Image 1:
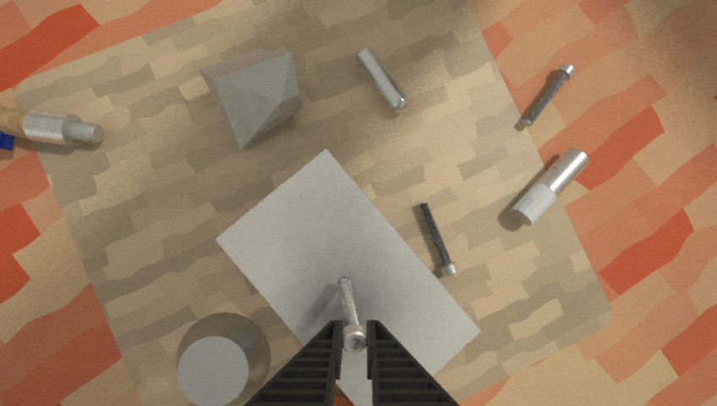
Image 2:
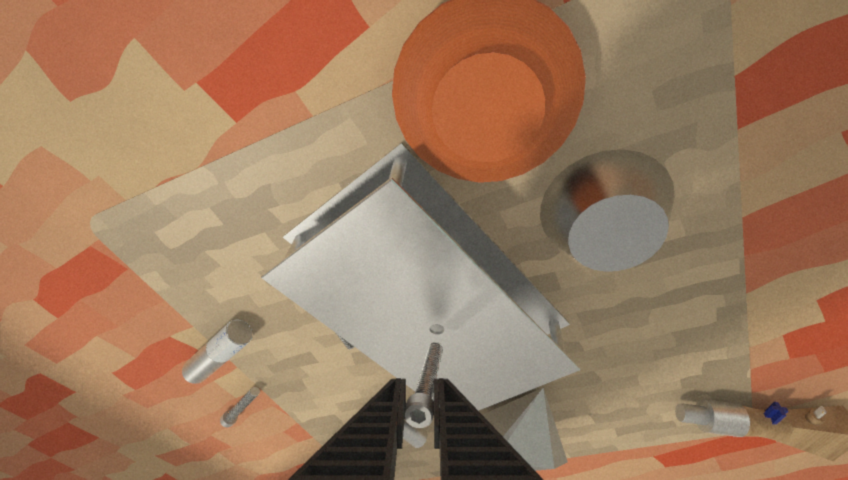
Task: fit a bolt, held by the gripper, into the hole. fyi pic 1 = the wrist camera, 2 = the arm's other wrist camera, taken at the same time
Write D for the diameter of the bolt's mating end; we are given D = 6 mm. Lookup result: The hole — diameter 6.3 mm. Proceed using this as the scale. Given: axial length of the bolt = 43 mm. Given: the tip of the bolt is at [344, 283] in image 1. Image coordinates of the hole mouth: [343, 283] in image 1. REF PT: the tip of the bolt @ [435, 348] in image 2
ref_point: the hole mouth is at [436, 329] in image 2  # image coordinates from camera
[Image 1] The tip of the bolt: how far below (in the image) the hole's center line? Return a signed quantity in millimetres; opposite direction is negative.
-1.2
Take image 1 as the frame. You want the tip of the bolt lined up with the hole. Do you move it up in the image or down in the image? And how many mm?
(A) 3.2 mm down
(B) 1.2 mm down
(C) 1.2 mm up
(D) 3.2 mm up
B
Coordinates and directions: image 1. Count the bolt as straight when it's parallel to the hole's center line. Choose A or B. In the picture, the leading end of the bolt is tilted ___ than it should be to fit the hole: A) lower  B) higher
B
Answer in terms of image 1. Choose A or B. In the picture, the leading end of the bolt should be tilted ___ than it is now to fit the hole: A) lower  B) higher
A
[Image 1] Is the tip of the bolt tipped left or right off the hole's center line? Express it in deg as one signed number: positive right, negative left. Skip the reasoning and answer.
-4.4
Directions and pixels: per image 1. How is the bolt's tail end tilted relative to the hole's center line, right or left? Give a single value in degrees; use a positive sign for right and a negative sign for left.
4.4
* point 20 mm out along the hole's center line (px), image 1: [344, 289]
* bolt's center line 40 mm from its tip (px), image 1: [354, 338]
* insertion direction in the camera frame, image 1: [-0.07, 0.07, 1.00]
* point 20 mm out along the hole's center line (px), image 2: [434, 369]
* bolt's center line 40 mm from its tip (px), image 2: [419, 410]
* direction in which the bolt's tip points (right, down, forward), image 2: [0.14, -0.26, 0.96]
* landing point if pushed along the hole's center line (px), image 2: [437, 331]
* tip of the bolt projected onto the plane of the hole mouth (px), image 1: [343, 280]
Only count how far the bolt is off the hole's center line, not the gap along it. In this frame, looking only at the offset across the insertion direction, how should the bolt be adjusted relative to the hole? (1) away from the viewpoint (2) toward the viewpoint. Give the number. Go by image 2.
2
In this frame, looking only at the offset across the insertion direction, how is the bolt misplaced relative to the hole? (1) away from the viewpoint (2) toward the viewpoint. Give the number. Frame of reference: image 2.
1
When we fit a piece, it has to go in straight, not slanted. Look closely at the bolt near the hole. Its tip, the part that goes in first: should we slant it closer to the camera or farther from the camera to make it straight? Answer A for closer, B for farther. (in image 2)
A
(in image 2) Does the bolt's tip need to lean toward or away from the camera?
It needs to lean toward the camera.
